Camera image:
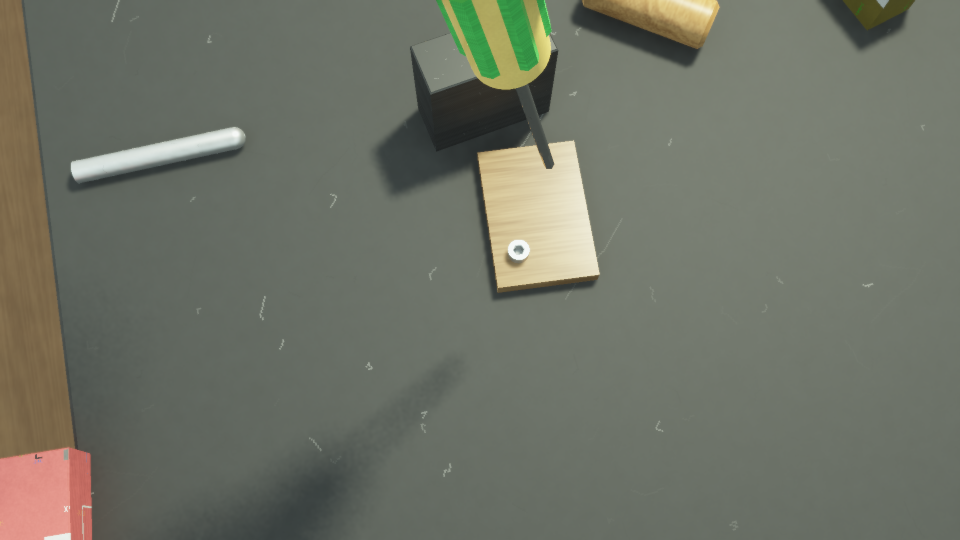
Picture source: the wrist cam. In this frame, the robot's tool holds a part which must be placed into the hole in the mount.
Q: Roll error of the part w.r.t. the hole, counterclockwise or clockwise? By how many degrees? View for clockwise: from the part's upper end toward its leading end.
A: Hard to tell from this view: somewhere between 31.0° clockwise and 2.0° clockwise. A closer look or another angle would help.

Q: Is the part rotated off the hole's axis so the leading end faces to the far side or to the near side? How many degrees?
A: 3.6° to the far side

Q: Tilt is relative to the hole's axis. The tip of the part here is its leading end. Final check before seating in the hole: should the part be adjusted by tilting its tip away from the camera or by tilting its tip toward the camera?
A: It should be adjusted by tilting its tip 3.6° toward the camera.

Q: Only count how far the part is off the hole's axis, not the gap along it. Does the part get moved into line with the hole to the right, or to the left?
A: left

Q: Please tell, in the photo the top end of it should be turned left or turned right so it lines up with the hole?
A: right

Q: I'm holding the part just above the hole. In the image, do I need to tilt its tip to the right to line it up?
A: No

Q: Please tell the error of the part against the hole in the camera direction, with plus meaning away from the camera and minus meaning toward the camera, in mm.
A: +2 mm

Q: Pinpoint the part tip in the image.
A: (549, 164)

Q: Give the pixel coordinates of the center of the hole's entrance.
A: (518, 249)

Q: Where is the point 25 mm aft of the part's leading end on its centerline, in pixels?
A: (537, 131)

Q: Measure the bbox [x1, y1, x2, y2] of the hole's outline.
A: [513, 245, 523, 254]

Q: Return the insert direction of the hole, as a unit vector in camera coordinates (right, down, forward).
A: [0.00, 0.32, 0.95]

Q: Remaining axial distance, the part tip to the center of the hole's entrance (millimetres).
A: 77 mm

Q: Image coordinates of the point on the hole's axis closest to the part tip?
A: (529, 167)

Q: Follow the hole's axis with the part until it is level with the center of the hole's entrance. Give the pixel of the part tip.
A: (534, 247)

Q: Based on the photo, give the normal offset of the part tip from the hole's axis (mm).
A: 7
